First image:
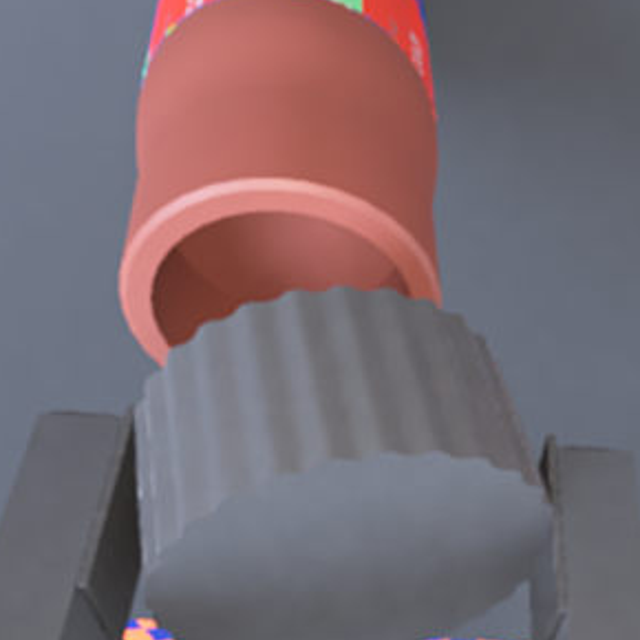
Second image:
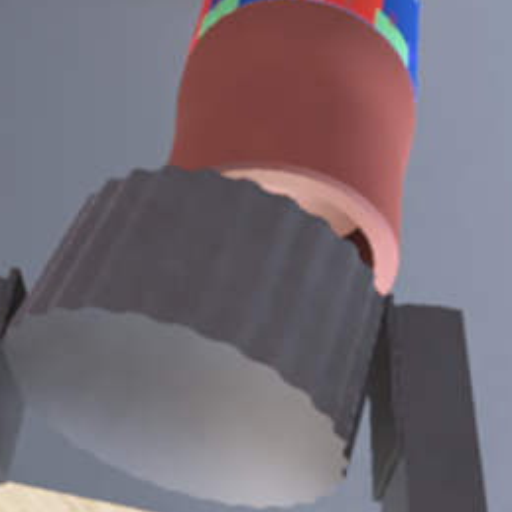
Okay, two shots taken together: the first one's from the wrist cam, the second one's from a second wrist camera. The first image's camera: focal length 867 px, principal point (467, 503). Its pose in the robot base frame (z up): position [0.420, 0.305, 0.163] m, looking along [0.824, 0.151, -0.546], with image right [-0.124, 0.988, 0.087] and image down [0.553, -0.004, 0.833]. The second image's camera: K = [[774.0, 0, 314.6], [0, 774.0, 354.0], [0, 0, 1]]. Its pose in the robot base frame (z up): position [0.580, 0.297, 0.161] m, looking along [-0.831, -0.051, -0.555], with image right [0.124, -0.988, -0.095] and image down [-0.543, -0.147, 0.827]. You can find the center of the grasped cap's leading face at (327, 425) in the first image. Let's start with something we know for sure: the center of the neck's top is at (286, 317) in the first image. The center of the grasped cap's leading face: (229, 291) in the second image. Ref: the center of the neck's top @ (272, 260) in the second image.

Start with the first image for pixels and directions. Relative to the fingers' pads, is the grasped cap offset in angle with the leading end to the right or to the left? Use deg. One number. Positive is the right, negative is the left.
-15
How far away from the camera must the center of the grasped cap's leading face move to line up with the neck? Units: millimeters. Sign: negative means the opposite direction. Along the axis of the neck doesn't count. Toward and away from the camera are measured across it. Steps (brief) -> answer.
The first image: leading end at (327, 425), neck at (286, 317)
The second image: leading end at (229, 291), neck at (272, 260)
Let g be the gap along the axis, d the offset away from the first image's camera, and s the offset to the right in the first image
s ≈ 4.9 mm
In the first image it looks 11.8 mm out along the axis: 0.7 g + 0.71 d - 0.02 s = 11.8
In the second image it looks 4.9 mm out along the axis: 0.76 g - 0.64 d - 0.01 s = 4.9
Solving: g = 11.3 mm, d = 5.6 mm
So: -5.6
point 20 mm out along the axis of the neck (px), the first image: (280, 456)
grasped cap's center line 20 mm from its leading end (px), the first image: (360, 574)
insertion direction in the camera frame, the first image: [-0.09, -0.83, 0.55]
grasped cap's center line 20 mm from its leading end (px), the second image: (174, 421)
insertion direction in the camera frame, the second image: [0.09, -0.83, 0.55]
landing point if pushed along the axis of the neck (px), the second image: (242, 227)
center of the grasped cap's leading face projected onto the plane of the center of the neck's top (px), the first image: (327, 353)
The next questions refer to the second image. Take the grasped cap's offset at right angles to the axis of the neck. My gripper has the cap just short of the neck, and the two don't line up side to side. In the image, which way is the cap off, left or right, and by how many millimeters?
Left, 5.0 mm
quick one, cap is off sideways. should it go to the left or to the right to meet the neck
to the right
